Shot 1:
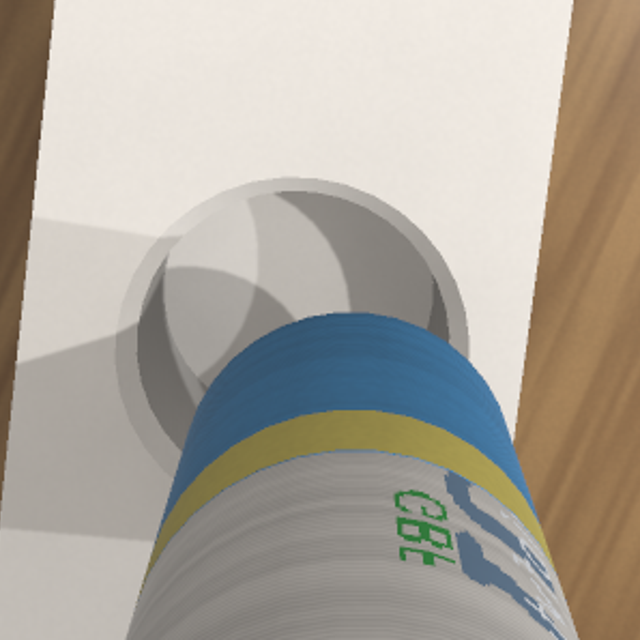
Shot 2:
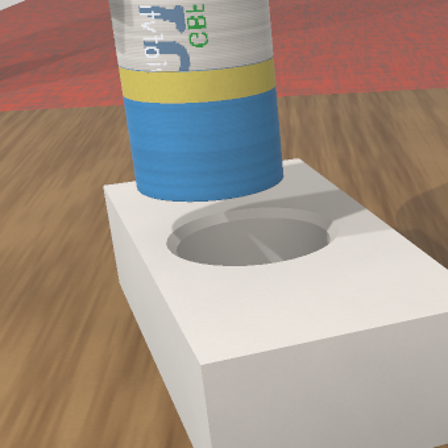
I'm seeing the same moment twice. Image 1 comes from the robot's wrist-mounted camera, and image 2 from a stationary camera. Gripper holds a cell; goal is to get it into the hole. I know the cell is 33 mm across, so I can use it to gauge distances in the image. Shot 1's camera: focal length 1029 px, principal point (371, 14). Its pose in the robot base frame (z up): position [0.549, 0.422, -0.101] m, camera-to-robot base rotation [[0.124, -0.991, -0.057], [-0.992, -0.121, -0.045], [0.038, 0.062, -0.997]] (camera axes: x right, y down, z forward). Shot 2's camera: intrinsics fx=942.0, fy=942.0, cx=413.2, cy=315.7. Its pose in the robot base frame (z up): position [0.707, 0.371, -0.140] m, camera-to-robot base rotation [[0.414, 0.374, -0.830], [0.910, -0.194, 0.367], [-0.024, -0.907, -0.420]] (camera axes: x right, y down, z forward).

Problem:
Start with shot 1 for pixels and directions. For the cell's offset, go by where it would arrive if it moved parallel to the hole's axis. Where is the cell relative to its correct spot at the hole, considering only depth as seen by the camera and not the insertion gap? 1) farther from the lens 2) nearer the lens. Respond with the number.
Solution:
1
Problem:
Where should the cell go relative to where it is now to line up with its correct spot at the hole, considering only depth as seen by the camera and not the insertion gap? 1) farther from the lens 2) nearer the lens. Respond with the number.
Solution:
2
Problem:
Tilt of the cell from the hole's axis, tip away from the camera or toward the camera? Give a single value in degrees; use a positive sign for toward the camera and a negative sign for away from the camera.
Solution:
1
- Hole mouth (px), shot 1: (293, 352)
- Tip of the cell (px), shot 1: (348, 470)
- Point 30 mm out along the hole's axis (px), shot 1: (279, 494)
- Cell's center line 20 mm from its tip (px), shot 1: (350, 599)
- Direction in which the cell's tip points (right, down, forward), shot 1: [-0.03, -0.08, 1.00]
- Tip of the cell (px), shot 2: (211, 182)
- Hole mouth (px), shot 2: (253, 234)
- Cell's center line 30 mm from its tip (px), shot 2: (195, 47)
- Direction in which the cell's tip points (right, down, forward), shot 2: [0.03, 0.92, 0.40]
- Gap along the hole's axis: 12 mm
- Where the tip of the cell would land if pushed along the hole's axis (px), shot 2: (217, 230)
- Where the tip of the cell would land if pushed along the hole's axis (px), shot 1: (347, 417)
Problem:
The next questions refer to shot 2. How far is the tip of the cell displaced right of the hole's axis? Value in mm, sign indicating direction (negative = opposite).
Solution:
-8
